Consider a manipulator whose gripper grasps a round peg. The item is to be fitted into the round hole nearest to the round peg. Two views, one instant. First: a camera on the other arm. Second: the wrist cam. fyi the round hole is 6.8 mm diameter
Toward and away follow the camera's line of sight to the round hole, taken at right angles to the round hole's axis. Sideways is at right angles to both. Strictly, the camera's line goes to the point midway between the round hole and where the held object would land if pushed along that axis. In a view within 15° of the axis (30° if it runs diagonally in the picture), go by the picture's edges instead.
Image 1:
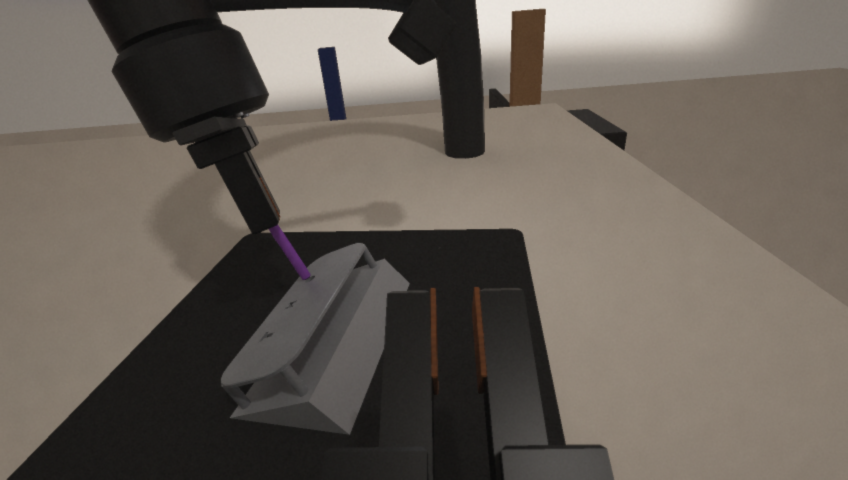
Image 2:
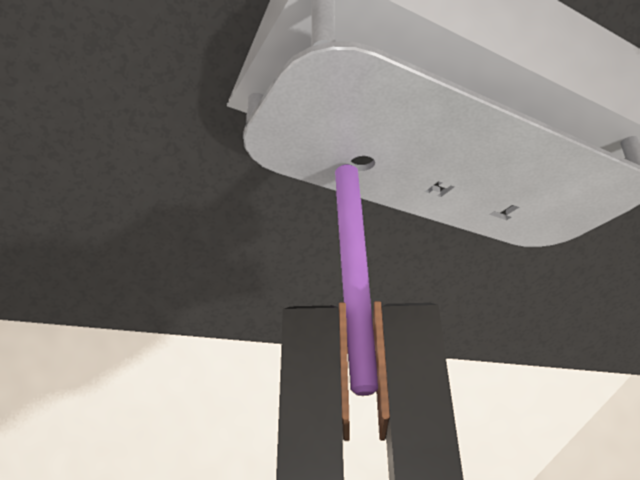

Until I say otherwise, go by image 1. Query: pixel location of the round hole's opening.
(310, 279)
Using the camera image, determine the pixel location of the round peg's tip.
(307, 278)
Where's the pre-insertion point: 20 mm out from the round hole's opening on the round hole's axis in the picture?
(292, 253)
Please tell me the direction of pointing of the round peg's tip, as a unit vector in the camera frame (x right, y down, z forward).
[0.41, 0.82, 0.39]
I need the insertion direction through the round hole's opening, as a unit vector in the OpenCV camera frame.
[0.44, 0.82, 0.36]
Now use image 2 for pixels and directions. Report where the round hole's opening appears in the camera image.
(362, 163)
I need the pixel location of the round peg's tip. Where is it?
(346, 168)
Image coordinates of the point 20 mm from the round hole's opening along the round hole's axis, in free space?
(366, 229)
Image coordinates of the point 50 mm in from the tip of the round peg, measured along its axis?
(361, 349)
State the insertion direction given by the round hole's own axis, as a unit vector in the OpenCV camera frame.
[-0.01, -0.88, 0.48]
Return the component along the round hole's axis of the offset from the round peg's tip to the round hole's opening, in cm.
0.02 cm
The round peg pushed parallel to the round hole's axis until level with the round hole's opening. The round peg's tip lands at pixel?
(346, 168)
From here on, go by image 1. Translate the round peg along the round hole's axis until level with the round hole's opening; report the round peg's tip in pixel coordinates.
(307, 278)
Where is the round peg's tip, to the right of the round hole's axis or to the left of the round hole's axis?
left
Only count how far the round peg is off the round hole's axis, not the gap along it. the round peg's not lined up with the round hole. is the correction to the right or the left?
to the right
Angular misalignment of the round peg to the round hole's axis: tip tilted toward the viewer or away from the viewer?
away
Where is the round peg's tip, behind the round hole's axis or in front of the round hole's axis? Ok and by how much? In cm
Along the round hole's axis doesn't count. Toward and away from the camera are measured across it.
behind, 0.45 cm
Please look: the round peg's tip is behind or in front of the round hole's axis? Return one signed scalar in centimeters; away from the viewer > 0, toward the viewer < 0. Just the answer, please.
0.45
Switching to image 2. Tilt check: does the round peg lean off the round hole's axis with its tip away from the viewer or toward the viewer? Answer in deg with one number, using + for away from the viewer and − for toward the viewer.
1
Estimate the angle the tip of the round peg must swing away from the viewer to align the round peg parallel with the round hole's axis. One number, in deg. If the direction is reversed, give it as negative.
-1
